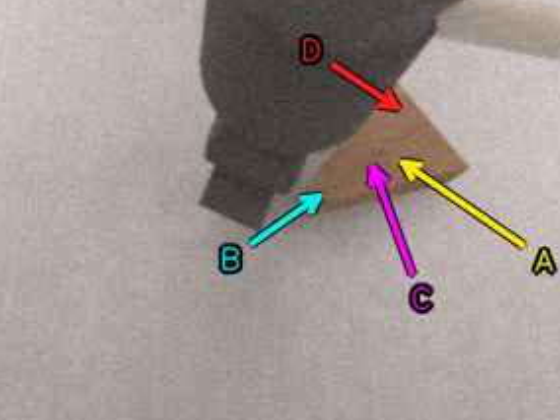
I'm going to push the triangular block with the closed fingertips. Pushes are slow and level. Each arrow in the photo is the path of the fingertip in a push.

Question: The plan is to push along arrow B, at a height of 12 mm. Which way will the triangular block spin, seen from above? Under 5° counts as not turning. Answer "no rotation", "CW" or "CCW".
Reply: no rotation
